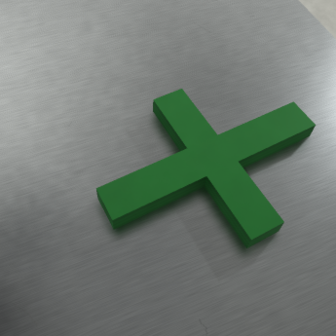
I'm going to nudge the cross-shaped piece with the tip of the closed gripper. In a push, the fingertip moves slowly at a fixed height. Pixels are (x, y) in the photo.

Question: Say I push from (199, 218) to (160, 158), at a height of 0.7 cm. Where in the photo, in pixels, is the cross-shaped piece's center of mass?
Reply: (211, 160)

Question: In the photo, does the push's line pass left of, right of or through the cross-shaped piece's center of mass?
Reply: Left of it

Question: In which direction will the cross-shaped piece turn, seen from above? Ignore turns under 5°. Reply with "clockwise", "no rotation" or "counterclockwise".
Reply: clockwise
